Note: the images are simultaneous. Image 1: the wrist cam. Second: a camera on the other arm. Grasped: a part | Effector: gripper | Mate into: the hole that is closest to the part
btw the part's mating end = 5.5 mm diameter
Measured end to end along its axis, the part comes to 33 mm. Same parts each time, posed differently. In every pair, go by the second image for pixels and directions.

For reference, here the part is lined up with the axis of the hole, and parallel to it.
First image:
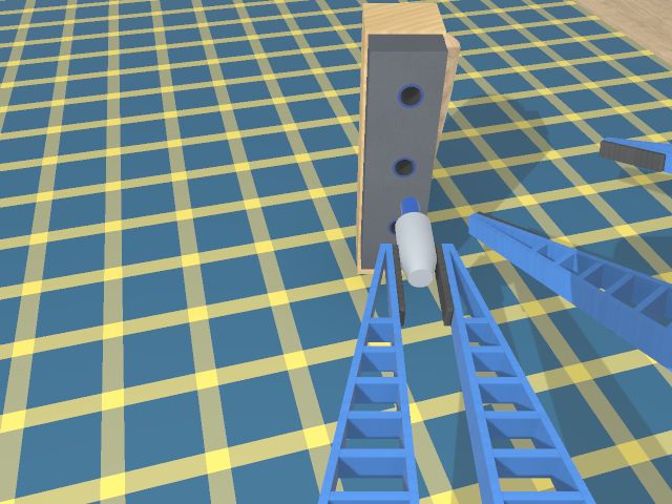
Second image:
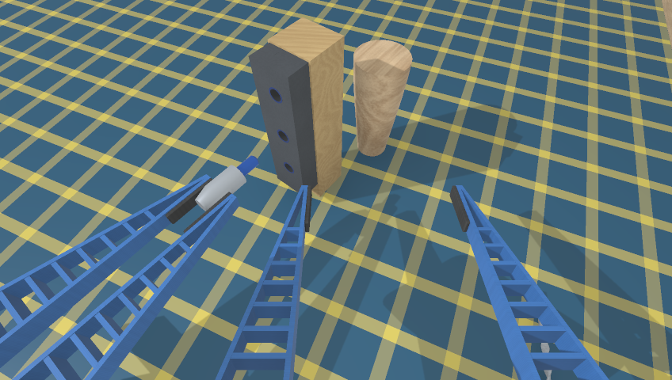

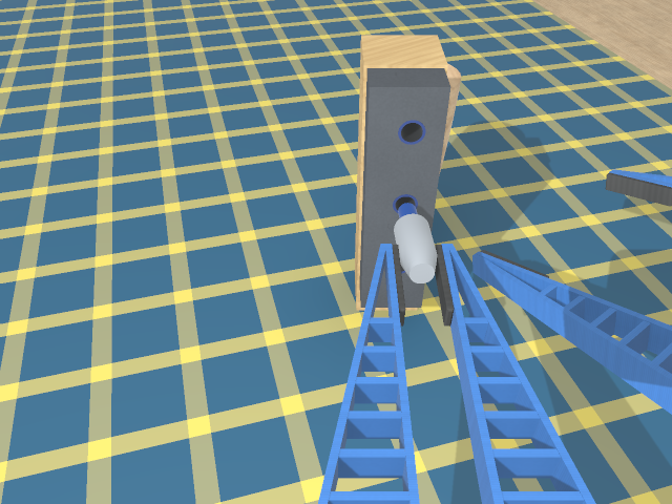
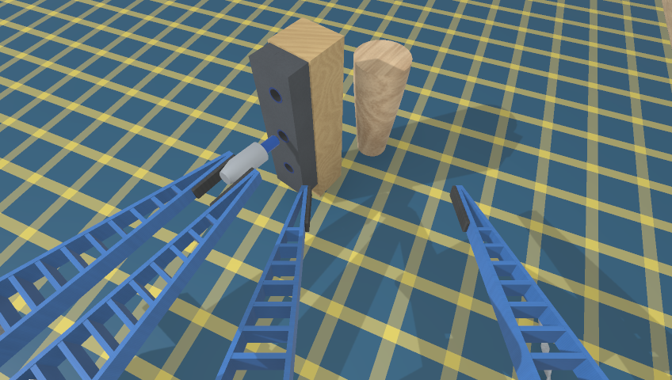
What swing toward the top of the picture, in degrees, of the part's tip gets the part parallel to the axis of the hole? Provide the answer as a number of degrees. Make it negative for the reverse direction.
2

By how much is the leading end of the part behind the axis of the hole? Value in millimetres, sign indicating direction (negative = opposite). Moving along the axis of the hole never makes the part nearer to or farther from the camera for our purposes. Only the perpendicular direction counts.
-1.1

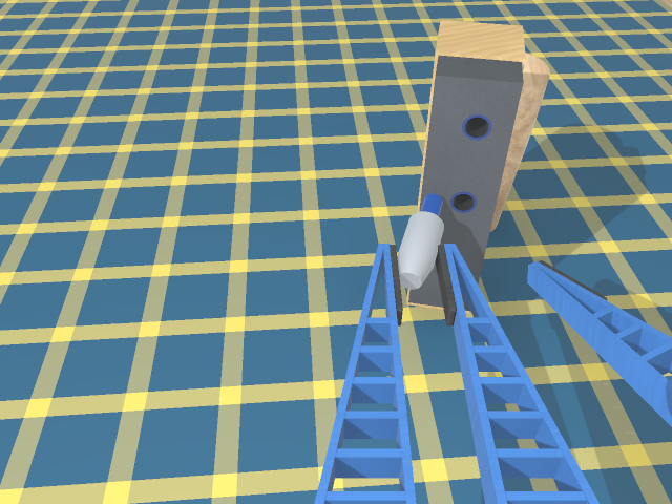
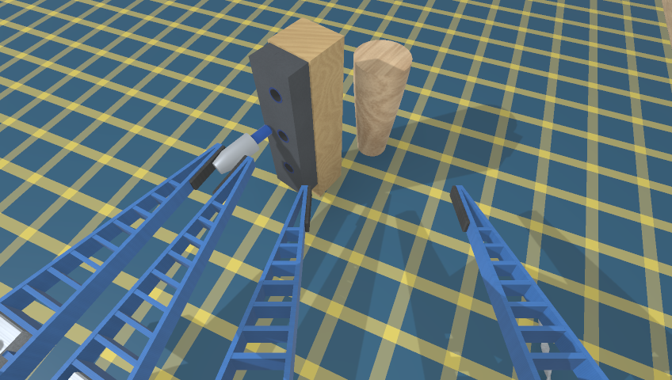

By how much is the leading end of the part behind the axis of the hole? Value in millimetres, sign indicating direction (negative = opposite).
5.0

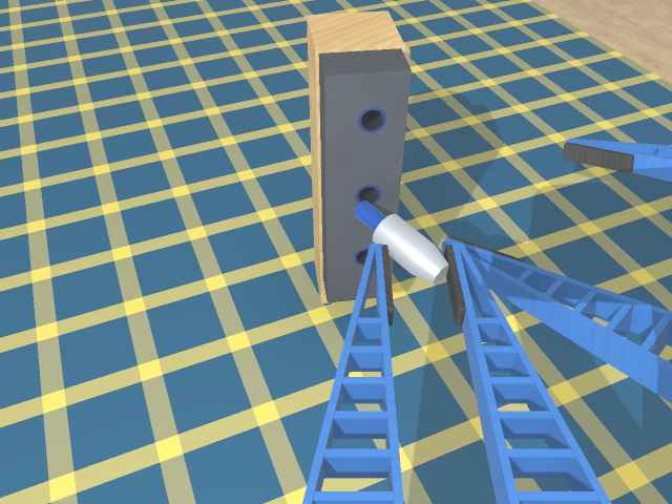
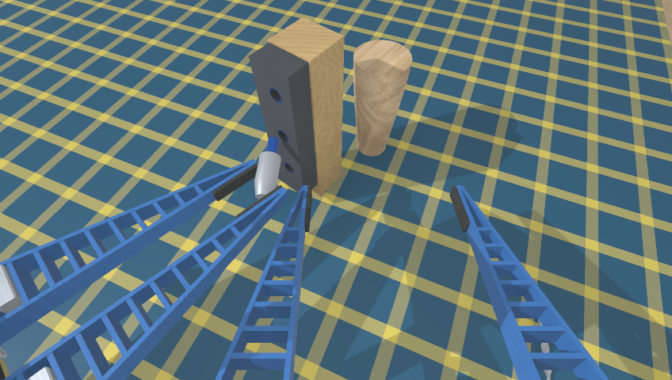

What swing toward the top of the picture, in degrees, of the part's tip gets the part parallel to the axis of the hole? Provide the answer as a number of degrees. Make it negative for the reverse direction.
-31

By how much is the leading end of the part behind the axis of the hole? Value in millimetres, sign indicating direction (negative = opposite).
3.1

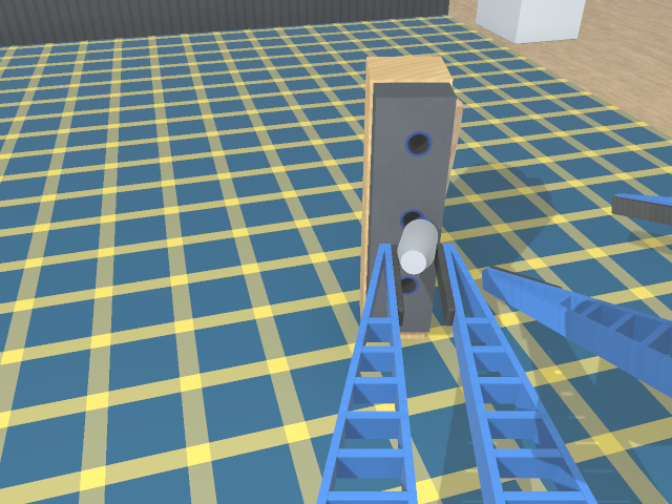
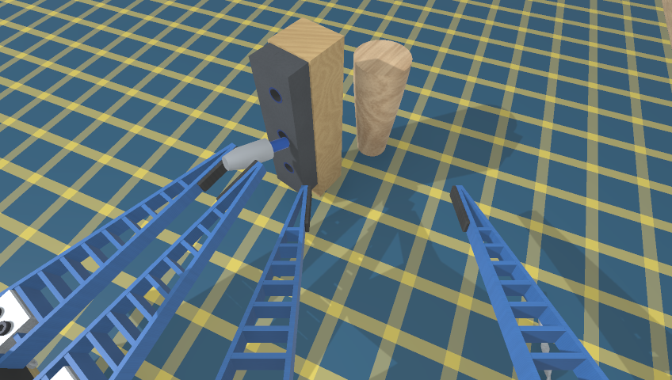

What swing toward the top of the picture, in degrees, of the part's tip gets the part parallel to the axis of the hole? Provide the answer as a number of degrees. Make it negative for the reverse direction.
18

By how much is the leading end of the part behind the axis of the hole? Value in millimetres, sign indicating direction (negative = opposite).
-1.1
